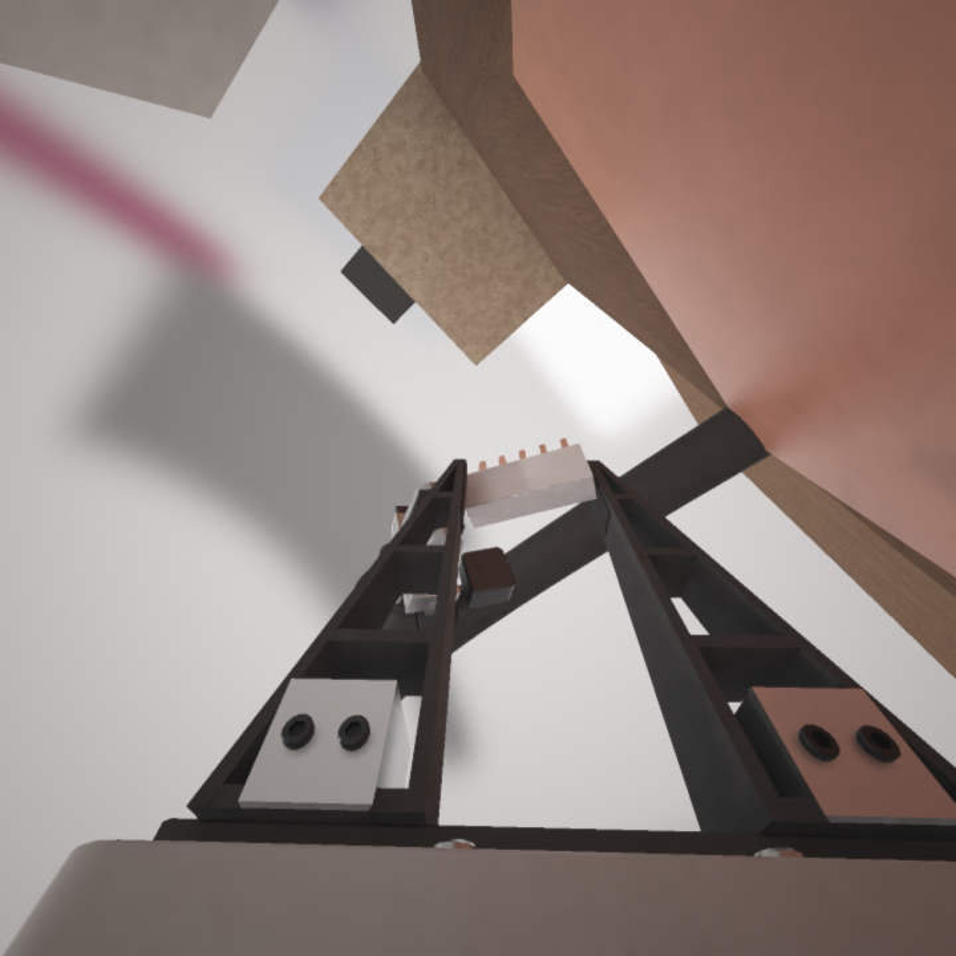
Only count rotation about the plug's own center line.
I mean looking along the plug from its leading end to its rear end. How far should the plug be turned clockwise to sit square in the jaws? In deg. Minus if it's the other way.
-18
